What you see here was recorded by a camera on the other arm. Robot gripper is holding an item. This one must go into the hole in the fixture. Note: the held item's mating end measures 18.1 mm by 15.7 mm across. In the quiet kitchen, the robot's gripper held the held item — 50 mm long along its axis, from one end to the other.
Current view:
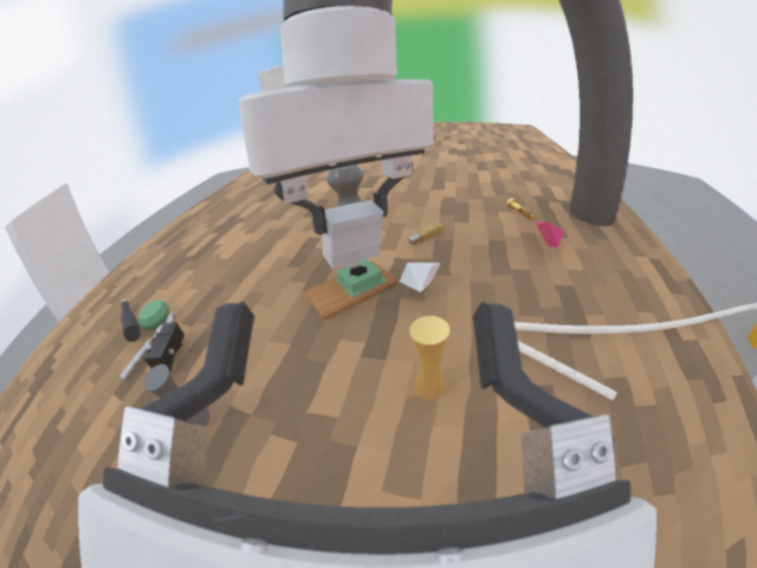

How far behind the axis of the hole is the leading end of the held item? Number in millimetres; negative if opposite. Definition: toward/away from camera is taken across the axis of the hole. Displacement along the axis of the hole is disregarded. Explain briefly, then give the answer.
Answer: Tip at (351, 262), hole at (358, 270)
Gap along the axis ≈ 11.2 mm
Pushed straight in, it lands at (353, 272)
Its miss has a component of 0.9 px toward the viewer
Scale that way ≈ 0.63 px/mm
Offset = 0.9 / 0.63 = 1.4 mm
Answer: -1.4
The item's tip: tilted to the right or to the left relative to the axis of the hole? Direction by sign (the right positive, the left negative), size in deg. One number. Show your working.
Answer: Tip at (351, 262)
50 mm back along its center line: (352, 211)
If it were straight, that would be at (340, 208)
The difference has a component of 11.1 px to the right
At about 1.3 px/mm, that's 11.1 / 1.3 = 8.5 mm
Its tail end leans asin(8.5 / 50) = 10° that way, so its tip points to the left
Answer: -10
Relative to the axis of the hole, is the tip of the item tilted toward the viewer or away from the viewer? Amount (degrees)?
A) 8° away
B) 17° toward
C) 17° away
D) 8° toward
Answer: A
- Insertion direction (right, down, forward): [0.12, 0.80, 0.60]
